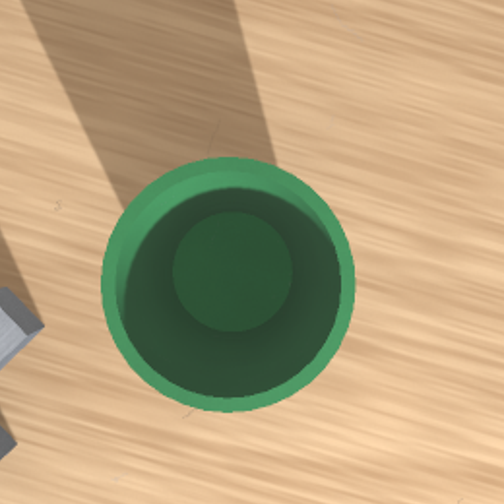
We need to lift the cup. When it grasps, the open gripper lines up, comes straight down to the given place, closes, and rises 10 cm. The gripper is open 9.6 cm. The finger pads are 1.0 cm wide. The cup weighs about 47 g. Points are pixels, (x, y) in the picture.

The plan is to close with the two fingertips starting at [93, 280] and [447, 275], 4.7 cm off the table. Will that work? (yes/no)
yes
